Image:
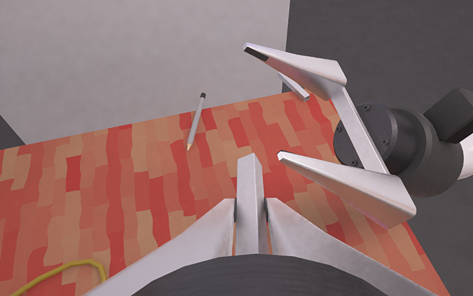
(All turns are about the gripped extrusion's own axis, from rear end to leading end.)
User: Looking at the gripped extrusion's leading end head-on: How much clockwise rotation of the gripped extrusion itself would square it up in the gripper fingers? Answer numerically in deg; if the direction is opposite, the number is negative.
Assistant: -25
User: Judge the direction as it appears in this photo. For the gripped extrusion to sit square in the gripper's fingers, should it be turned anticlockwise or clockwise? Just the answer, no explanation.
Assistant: clockwise
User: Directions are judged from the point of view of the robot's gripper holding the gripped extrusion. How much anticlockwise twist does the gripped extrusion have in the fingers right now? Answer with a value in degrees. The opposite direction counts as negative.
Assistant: +25
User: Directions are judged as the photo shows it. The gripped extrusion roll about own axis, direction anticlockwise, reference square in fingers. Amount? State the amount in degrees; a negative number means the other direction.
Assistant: +25
